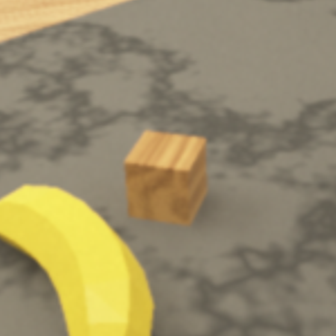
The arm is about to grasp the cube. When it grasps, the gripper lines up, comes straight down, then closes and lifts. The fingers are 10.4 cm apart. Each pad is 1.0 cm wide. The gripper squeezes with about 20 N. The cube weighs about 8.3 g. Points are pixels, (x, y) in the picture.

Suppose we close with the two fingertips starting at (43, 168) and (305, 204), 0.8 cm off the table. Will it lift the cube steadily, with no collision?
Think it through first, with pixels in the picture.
Way in: clear.
The fingers overlap it by 1.6 cm from their tips.
Width at the pads: 2.3 cm
Once gripped, the pads press on it head-on.
Weight: about 8.3 g
Center of mass: (167, 177), 0.0 cm horizontally from the middle of where it's gripped
The pads can hold that.
Answer: Yes.
